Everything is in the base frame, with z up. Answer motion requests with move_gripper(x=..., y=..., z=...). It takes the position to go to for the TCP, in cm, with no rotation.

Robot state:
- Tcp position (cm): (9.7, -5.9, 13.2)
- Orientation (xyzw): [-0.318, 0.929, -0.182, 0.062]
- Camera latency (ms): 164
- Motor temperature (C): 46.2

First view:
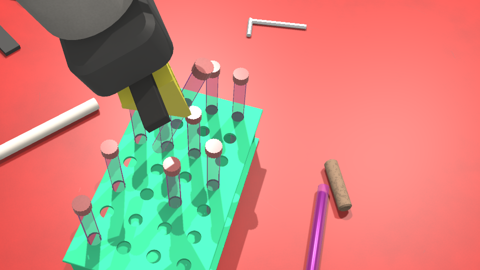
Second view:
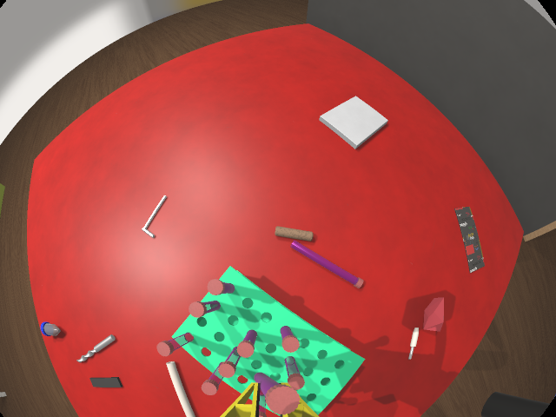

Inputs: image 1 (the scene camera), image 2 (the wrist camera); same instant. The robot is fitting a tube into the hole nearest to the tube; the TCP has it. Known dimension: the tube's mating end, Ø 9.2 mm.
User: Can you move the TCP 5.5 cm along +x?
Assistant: move_gripper(x=15.2, y=-5.9, z=13.2)
